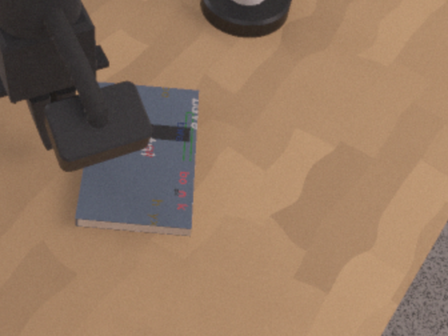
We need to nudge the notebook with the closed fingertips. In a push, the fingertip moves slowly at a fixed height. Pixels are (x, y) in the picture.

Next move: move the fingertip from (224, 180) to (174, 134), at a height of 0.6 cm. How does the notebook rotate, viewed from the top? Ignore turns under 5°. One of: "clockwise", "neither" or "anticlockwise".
anticlockwise
